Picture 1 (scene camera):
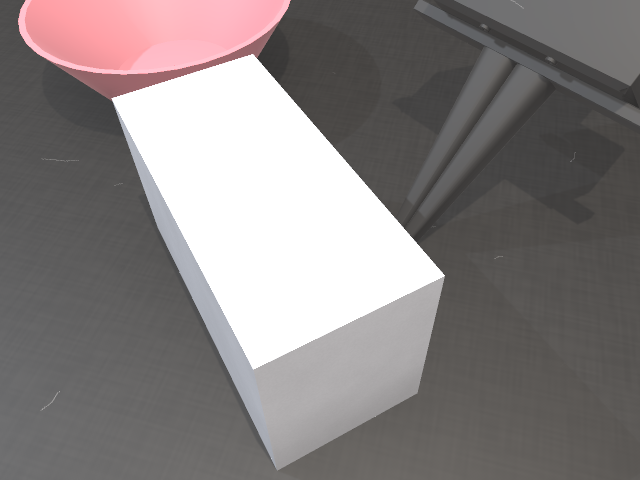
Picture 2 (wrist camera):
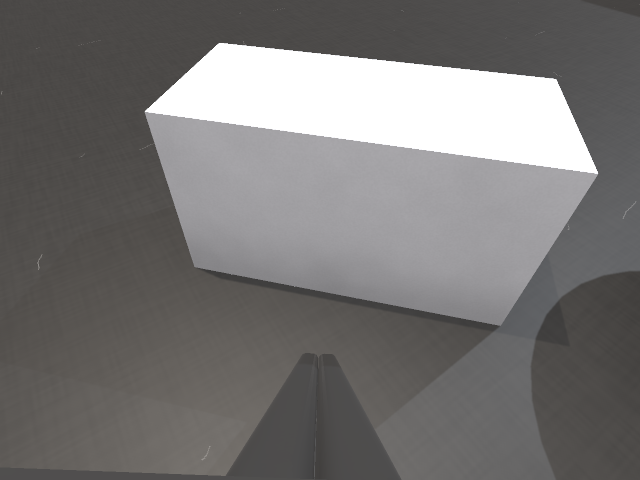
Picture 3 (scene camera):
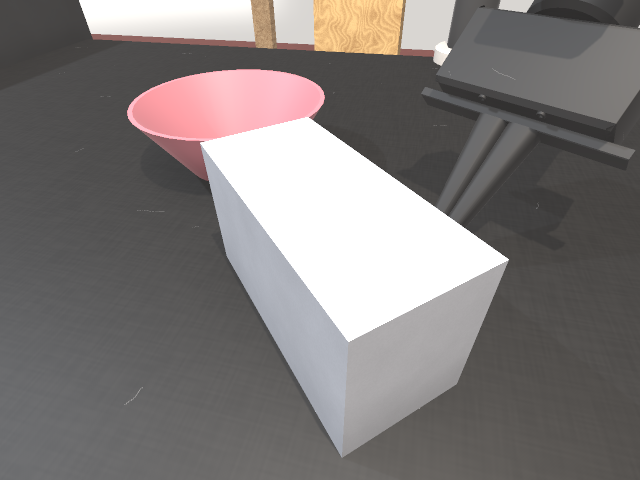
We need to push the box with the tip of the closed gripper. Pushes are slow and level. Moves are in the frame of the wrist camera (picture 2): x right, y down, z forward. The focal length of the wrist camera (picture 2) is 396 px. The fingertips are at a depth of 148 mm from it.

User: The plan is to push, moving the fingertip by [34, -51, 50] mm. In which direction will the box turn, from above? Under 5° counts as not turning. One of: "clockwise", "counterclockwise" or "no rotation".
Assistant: counterclockwise
